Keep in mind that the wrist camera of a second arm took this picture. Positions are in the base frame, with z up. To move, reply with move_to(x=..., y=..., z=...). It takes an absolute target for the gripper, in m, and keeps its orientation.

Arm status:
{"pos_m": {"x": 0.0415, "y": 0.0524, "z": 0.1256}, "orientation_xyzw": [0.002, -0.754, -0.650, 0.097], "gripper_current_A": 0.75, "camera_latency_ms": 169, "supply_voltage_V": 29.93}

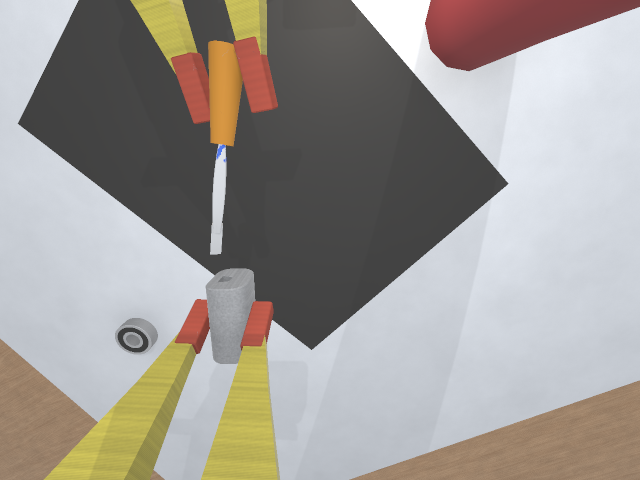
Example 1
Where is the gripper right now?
{"x": 0.0415, "y": 0.0524, "z": 0.1256}
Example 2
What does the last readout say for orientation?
[0.002, -0.754, -0.650, 0.097]
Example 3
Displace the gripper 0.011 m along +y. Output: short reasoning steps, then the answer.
Now at {"x": 0.0415, "y": 0.0524, "z": 0.1256}
Move by {"x": 0.0000, "y": 0.0110, "z": 0.0000}
x: 0.0415 + 0.0000 = 0.0415
y: 0.0524 + 0.0110 = 0.0634
z: 0.1256 + 0.0000 = 0.1256
=> move_to(x=0.0415, y=0.0634, z=0.1256)
